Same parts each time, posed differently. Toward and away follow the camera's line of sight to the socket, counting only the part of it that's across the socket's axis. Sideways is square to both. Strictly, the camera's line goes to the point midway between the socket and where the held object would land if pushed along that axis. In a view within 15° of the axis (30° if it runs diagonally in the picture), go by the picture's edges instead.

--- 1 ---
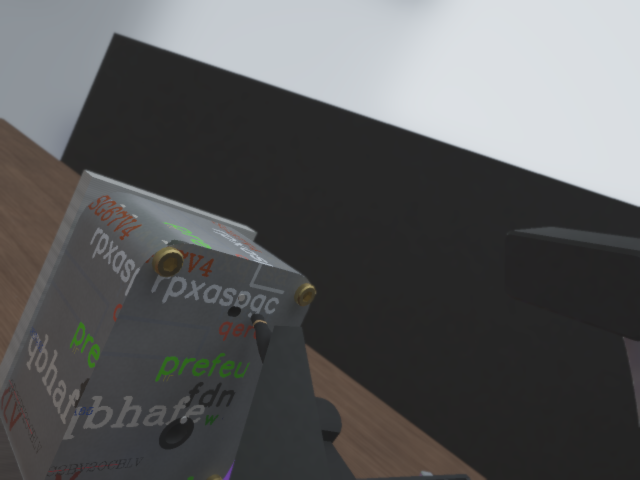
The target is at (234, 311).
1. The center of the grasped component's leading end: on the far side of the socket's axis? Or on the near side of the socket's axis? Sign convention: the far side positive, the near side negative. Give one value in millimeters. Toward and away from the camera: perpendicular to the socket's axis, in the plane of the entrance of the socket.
7.5
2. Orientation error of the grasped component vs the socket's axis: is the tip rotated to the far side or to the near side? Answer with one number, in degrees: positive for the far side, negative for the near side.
9
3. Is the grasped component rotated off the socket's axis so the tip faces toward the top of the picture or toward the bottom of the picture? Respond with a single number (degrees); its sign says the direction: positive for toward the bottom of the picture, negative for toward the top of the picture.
-16
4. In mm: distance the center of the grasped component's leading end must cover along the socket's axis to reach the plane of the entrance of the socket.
0.7 mm

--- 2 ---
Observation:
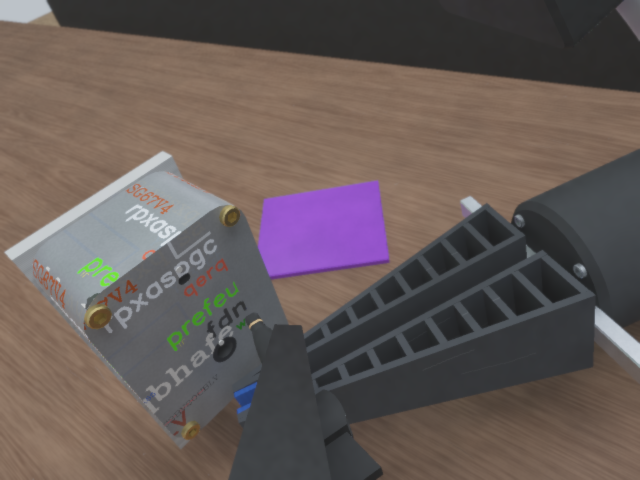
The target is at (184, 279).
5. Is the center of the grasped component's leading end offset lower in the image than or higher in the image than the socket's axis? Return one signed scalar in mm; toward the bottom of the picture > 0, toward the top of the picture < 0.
-2.4
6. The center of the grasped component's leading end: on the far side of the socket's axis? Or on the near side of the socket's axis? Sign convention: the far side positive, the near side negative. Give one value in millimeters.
1.2
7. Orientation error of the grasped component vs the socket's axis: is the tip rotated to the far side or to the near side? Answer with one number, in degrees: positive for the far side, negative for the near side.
6
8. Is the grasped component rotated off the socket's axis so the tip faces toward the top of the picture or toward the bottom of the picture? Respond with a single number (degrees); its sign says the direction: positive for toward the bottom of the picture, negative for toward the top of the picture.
-15
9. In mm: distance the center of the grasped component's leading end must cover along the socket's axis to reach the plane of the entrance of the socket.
29.7 mm

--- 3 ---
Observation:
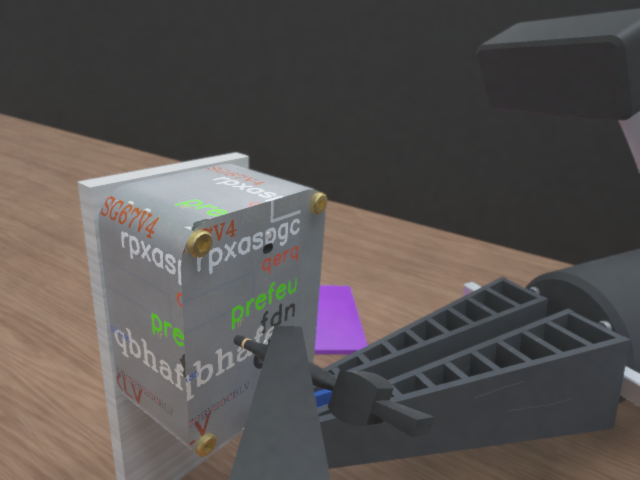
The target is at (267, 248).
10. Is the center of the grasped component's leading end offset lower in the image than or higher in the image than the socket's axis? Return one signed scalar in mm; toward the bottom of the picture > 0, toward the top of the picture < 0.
26.8
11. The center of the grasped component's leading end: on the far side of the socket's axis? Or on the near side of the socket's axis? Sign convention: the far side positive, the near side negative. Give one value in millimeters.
-5.4
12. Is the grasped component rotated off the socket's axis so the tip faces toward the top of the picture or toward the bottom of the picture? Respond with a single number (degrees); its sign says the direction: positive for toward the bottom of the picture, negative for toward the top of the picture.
4
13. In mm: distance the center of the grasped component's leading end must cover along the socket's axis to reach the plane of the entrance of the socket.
9.5 mm

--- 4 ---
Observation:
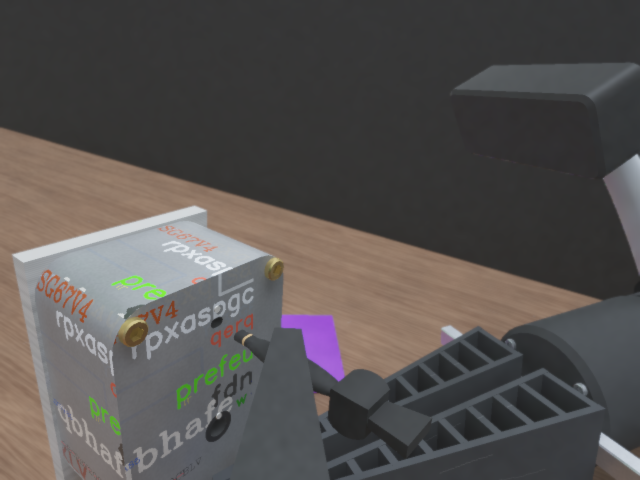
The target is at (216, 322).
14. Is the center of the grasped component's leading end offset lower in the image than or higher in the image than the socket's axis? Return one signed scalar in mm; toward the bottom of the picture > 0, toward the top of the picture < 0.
0.0
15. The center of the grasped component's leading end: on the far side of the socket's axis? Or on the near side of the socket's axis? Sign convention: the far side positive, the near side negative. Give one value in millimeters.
0.0
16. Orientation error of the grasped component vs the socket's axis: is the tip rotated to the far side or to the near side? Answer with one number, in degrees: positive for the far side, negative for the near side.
0
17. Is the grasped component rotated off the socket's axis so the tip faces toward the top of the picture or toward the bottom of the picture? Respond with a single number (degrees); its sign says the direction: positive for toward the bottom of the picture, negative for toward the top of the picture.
0
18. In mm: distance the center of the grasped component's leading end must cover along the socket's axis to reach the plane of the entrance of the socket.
9.0 mm

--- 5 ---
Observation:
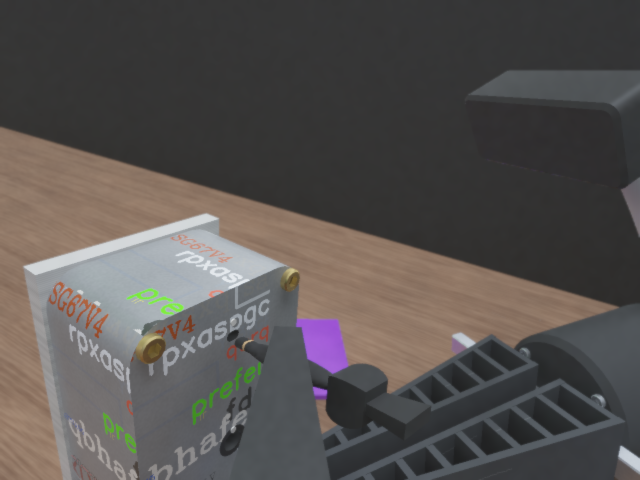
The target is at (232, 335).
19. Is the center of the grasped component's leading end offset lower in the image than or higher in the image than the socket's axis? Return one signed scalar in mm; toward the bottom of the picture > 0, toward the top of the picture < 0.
0.5
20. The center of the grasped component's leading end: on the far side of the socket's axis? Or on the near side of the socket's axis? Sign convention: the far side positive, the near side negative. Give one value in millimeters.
1.2
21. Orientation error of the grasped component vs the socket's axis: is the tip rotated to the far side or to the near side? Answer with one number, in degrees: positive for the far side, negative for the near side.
7
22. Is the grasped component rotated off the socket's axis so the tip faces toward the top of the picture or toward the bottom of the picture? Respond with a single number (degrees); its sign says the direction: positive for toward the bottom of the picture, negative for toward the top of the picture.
4
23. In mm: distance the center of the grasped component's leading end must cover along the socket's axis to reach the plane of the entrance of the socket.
2.3 mm

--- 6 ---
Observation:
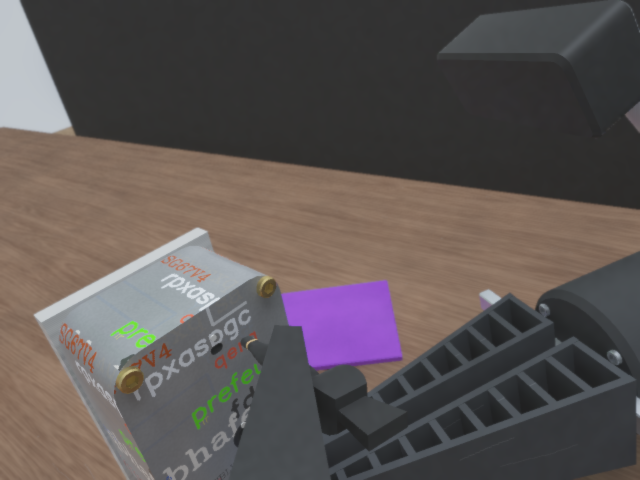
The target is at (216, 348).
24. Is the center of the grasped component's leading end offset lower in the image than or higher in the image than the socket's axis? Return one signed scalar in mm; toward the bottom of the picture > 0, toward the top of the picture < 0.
-6.3
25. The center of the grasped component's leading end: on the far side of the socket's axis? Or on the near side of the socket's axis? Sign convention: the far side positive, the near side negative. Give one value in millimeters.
-4.9
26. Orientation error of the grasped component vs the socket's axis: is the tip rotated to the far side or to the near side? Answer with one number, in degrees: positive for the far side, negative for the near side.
9
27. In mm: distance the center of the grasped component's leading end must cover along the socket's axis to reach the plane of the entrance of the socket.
13.4 mm

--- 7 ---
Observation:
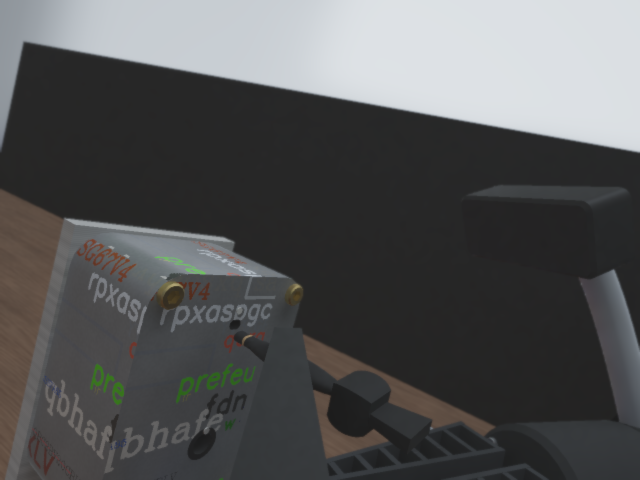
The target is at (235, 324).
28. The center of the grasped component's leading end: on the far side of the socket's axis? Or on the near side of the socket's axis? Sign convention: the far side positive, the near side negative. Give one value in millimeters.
-5.6
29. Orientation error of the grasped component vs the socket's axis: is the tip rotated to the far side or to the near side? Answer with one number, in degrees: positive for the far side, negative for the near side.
-2
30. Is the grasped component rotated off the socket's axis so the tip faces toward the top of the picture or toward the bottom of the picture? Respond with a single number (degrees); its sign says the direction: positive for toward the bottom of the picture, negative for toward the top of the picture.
1
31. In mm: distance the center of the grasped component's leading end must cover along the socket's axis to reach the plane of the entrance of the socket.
8.0 mm

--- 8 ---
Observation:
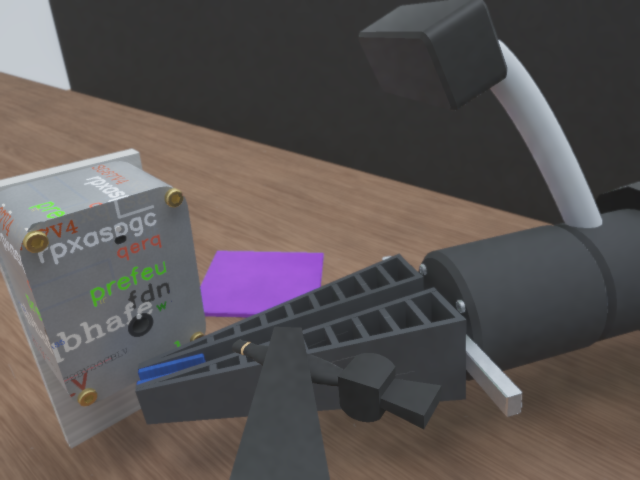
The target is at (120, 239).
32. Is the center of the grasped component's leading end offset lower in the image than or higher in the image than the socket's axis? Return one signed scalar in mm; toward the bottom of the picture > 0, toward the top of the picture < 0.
3.1
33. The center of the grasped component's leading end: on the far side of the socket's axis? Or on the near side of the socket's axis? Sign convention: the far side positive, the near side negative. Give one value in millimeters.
4.5
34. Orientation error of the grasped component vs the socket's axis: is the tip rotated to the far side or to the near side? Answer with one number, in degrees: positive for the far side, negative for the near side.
-2
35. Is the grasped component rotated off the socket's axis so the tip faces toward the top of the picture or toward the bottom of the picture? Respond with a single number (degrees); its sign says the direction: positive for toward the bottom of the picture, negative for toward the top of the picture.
17
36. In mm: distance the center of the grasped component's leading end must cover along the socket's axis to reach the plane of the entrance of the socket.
70.0 mm
